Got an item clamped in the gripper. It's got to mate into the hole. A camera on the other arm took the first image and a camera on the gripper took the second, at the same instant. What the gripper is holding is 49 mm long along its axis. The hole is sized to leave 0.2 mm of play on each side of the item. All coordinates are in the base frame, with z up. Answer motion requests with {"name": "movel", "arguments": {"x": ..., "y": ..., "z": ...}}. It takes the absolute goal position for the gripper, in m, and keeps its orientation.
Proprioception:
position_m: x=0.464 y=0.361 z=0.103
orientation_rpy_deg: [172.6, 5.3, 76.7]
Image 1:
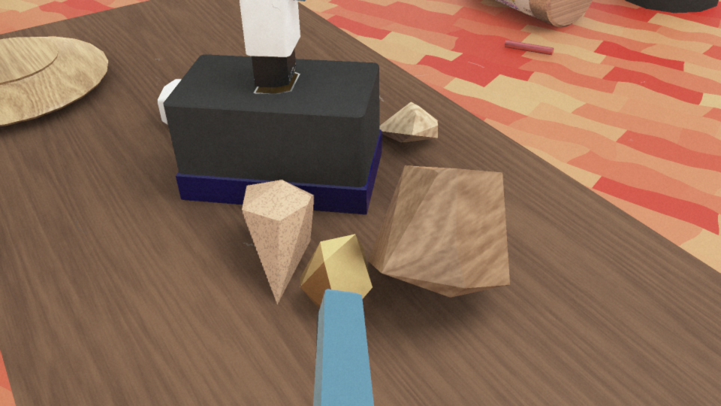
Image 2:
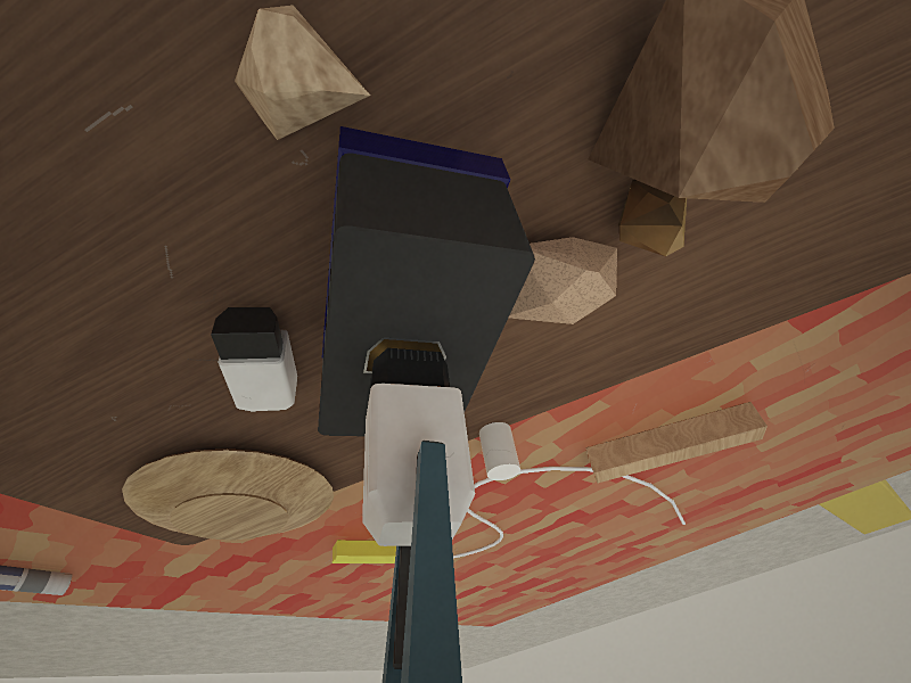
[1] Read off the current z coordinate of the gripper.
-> 0.103 m
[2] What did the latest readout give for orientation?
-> [172.6, 5.3, 76.7]
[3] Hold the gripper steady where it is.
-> {"name": "movel", "arguments": {"x": 0.464, "y": 0.361, "z": 0.103}}
